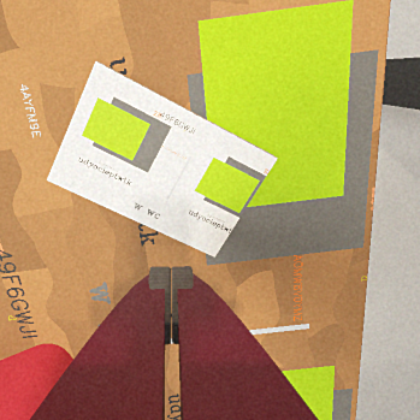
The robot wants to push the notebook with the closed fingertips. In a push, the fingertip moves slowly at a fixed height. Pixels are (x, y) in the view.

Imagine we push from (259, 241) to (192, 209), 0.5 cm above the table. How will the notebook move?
It slides, and turns clockwise by about 10° (seen from above).
